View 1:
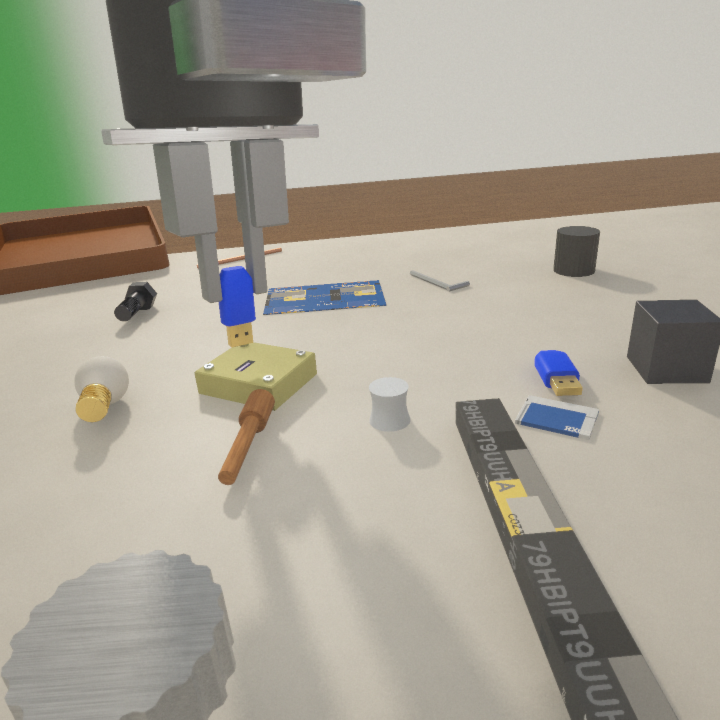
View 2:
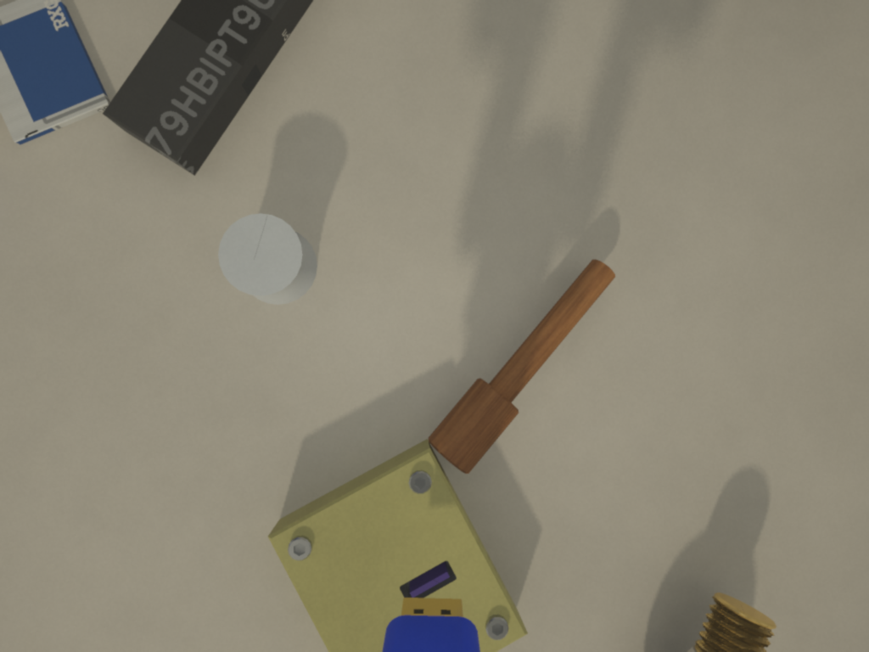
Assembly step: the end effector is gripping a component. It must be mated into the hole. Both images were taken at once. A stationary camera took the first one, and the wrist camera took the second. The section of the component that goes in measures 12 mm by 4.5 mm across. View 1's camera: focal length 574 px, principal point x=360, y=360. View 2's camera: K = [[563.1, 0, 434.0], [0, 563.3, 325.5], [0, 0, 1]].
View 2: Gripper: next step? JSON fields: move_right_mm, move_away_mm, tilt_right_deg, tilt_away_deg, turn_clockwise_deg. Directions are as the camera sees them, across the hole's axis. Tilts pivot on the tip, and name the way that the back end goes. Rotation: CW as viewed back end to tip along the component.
{"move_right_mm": -0.2, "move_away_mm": 0.0, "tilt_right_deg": 4, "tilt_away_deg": -1, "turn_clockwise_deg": -29}
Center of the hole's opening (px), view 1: x=244, y=365
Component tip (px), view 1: x=240, y=344
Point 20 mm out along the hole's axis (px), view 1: x=239, y=330
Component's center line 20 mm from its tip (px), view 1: x=236, y=306
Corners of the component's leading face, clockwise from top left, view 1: x=228, y=345, x=250, y=340, x=253, y=342, x=231, y=347
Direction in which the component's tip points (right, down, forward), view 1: [0.02, 0.92, 0.38]
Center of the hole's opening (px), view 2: x=428, y=582
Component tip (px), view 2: x=432, y=608
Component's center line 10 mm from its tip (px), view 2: x=431, y=635
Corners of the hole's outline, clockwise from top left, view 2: x=398, y=586, x=447, y=559, x=457, y=578, x=408, y=606
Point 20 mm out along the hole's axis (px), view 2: x=433, y=627
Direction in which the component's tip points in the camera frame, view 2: [0.01, 0.00, 1.00]
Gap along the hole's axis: 12 mm
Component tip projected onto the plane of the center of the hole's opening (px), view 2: x=429, y=582
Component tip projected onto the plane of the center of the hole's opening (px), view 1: x=244, y=365
